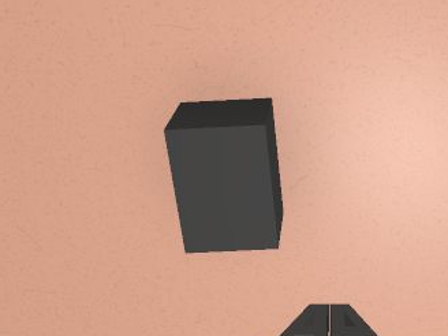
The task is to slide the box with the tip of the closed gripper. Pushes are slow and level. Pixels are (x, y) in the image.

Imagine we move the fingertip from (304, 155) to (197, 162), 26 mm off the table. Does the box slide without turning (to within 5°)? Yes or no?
No
